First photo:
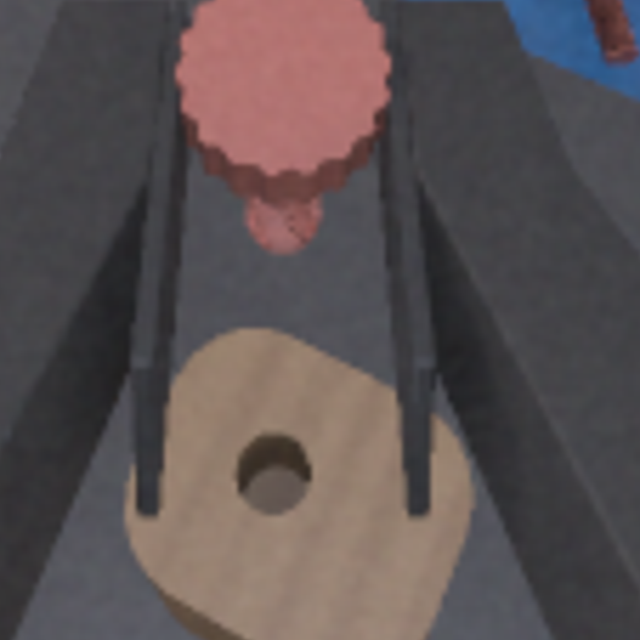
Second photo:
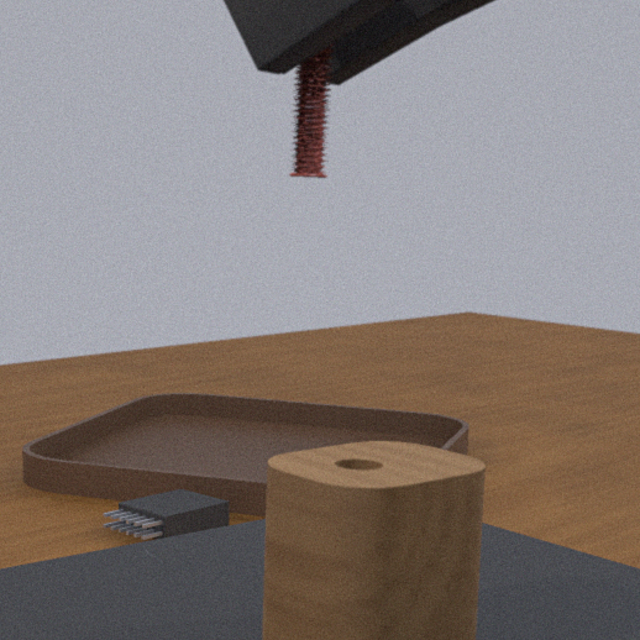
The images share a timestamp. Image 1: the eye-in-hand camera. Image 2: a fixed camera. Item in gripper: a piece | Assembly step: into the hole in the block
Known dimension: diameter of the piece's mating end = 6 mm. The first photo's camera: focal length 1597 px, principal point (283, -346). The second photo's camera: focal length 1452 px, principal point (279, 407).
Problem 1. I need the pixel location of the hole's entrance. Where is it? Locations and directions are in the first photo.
(273, 472)

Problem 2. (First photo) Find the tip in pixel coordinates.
(283, 218)

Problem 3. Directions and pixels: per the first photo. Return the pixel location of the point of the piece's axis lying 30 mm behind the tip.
(283, 71)

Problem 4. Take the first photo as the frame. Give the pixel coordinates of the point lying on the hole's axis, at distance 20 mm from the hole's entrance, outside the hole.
(267, 426)

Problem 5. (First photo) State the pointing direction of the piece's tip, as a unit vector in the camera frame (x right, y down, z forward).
[0.00, 0.61, 0.79]

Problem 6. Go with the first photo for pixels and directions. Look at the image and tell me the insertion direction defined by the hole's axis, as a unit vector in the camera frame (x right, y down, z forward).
[0.02, 0.61, 0.79]

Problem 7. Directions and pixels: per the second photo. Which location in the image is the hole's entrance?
(358, 464)

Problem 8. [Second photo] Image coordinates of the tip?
(308, 177)

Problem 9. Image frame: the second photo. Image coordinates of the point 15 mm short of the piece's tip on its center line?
(312, 76)

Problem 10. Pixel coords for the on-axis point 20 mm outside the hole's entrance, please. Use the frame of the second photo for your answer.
(364, 335)

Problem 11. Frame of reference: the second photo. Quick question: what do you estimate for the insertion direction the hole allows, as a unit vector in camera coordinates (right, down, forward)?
[-0.03, 0.98, 0.18]

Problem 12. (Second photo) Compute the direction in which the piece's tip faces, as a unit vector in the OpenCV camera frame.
[-0.04, 0.99, 0.17]

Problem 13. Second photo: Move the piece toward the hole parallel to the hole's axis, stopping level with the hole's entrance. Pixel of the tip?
(299, 454)

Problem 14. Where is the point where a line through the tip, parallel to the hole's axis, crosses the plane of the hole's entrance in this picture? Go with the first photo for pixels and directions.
(293, 357)

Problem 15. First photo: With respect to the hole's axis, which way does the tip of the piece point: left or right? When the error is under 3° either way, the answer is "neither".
neither

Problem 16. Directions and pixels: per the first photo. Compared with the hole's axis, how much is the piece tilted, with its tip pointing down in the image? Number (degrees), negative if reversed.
0

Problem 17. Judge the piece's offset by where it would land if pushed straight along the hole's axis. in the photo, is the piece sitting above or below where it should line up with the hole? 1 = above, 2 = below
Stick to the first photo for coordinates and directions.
1

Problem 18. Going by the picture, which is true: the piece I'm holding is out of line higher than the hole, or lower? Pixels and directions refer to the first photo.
higher
